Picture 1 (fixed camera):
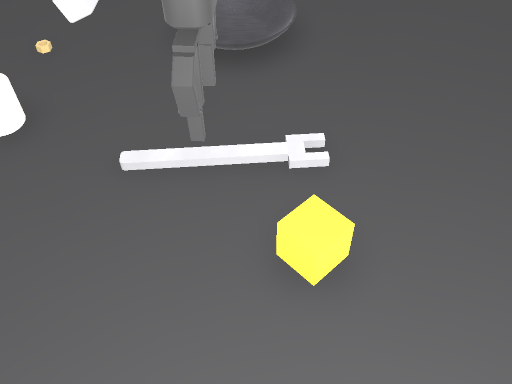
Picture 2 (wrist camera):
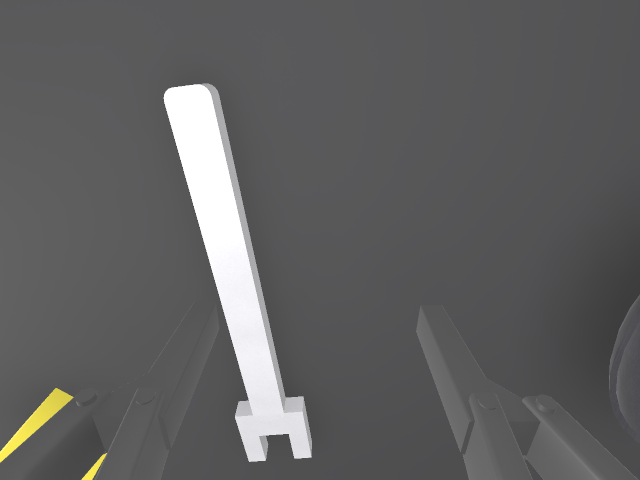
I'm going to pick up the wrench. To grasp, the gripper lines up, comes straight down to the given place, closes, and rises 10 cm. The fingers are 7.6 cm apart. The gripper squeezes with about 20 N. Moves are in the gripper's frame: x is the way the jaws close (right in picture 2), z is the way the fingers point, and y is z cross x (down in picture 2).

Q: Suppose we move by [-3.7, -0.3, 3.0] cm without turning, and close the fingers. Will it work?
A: Yes

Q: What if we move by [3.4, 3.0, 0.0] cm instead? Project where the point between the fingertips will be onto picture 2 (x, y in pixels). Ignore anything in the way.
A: [398, 377]

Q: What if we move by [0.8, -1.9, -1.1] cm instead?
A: [341, 293]

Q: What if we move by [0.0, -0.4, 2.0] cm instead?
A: [318, 280]
